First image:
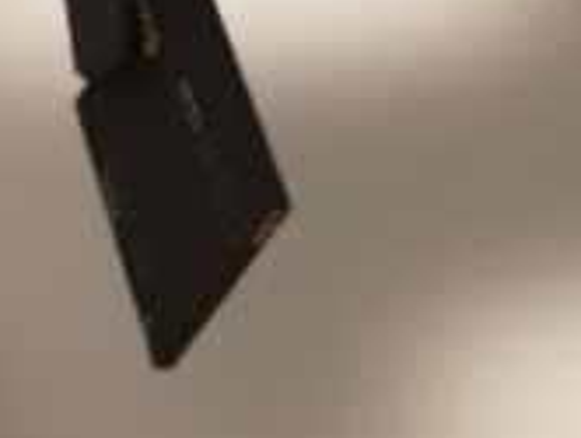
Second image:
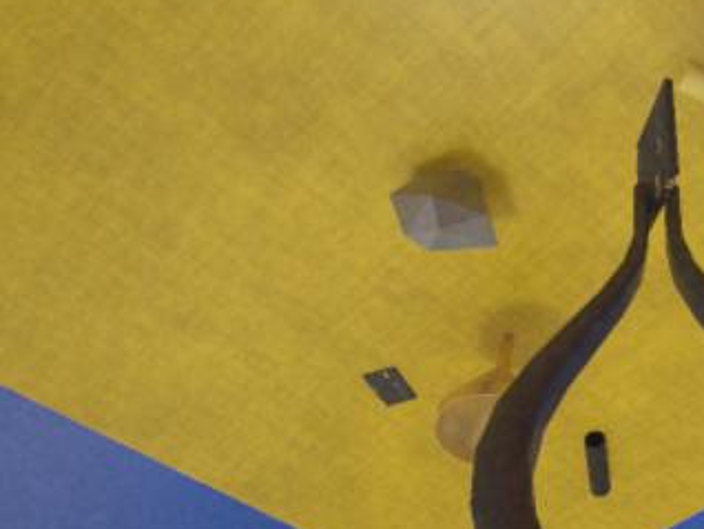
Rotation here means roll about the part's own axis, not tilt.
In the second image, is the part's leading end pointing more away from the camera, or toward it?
away

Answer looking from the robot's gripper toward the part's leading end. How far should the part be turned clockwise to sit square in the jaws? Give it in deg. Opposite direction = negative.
-15.3

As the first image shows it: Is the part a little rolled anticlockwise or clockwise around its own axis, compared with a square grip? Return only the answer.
anticlockwise

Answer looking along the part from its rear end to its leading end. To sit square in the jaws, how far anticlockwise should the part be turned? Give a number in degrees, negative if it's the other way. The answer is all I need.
15.3

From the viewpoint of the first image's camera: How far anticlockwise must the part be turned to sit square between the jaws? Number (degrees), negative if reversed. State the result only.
-15.3
